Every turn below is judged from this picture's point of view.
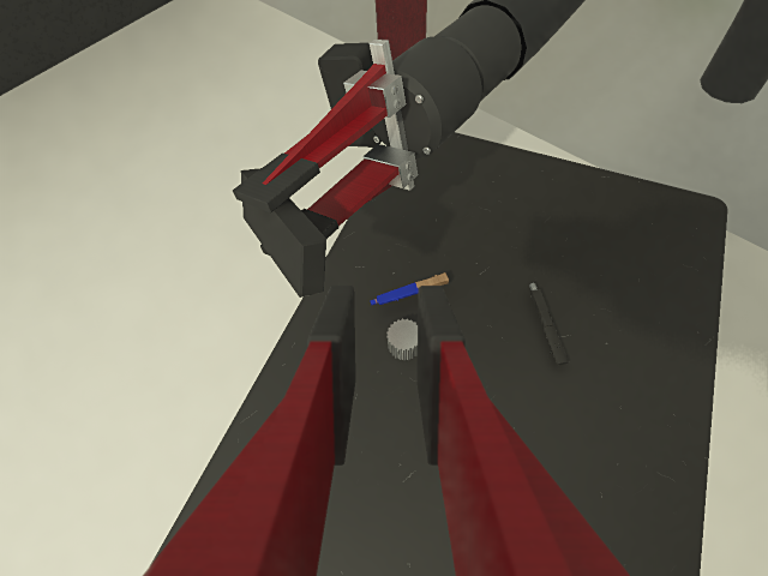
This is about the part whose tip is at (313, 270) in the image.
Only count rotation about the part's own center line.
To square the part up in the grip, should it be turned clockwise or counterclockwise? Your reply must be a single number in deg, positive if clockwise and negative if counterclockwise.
-20.7
